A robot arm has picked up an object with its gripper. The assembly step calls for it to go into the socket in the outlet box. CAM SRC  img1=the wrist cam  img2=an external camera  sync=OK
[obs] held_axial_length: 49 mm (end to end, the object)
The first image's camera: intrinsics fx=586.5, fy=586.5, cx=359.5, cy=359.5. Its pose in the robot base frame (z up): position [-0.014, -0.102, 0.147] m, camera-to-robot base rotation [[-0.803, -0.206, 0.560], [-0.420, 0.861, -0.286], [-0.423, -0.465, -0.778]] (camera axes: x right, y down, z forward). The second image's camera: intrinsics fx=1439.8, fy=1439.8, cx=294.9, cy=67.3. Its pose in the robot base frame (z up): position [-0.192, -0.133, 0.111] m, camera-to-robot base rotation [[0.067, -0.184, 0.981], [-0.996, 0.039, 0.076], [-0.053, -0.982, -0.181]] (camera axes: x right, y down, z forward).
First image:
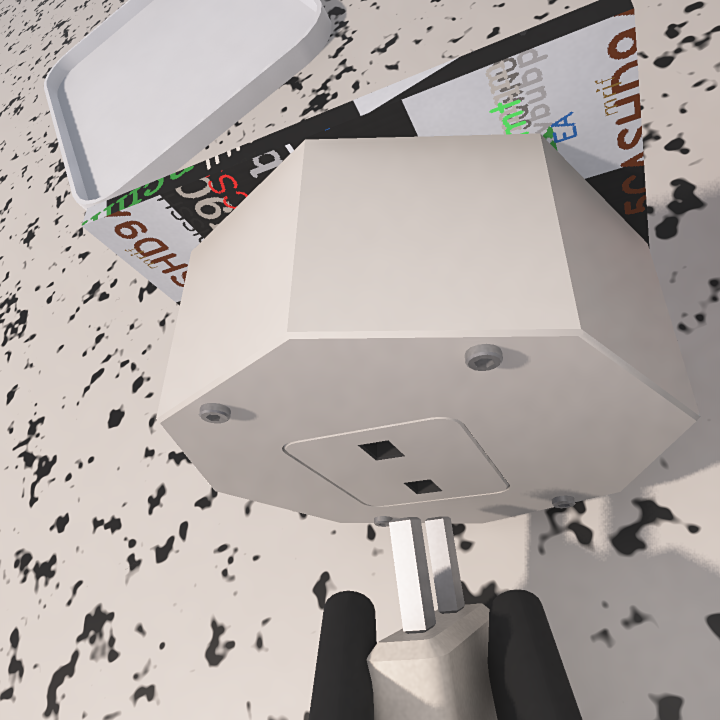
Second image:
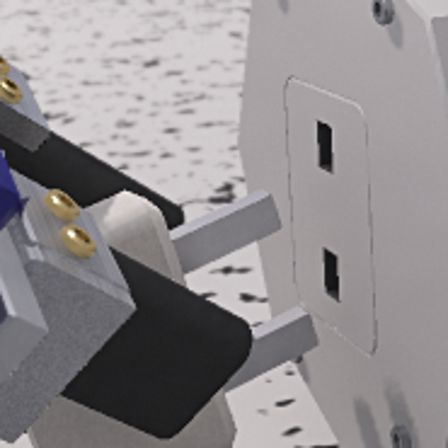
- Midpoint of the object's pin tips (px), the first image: (422, 517)
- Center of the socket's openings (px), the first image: (404, 470)
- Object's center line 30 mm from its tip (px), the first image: (447, 685)
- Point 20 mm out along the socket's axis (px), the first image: (406, 578)
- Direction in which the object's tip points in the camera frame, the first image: [-0.12, -0.95, 0.30]
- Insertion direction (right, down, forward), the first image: [0.02, -0.86, 0.51]
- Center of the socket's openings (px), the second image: (328, 211)
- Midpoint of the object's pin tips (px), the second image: (292, 267)
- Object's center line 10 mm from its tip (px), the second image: (239, 292)
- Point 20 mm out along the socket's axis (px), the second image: (214, 230)
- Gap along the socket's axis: 7.2 mm
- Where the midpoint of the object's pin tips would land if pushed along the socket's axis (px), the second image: (331, 259)
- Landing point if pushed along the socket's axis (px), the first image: (421, 482)
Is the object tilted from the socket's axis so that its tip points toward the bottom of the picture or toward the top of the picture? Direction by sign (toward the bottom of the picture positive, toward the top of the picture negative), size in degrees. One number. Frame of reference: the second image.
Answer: -15
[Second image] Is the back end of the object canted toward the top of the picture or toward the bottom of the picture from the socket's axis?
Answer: Down
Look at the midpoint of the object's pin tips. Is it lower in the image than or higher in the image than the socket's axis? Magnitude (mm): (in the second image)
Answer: Lower, 8.0 mm
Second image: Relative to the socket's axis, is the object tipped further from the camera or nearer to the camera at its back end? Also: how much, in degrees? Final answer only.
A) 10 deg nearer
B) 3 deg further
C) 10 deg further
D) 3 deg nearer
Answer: B
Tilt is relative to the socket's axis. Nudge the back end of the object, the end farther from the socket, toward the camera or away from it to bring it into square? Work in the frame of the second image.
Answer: Toward the camera
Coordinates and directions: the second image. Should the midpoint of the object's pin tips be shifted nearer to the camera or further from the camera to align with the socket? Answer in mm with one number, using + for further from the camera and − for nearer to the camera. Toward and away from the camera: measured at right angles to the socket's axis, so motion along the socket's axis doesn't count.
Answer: -2.1
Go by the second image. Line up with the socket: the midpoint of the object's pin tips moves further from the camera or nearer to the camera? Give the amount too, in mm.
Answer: Nearer, 2.1 mm
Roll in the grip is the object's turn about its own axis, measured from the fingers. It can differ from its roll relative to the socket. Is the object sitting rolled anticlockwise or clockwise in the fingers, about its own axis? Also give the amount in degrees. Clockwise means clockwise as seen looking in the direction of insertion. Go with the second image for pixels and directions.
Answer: Anticlockwise, 20 deg
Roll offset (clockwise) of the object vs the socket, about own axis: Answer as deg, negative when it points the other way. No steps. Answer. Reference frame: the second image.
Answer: +1
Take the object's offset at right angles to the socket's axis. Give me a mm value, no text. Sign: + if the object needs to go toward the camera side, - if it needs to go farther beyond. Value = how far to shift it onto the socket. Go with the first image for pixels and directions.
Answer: 7.6
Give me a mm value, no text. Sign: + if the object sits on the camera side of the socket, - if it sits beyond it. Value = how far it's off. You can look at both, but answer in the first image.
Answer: -7.6
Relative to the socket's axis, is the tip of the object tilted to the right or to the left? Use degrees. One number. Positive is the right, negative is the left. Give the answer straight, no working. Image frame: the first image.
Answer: -7
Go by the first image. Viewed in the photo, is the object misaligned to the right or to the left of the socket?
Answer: Right
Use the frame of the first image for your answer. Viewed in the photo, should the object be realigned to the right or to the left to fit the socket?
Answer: Left
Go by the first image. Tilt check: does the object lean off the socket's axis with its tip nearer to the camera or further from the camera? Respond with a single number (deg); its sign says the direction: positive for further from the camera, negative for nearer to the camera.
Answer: -14
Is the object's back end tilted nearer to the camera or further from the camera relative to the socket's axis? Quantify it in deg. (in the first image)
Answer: Further, 14 deg
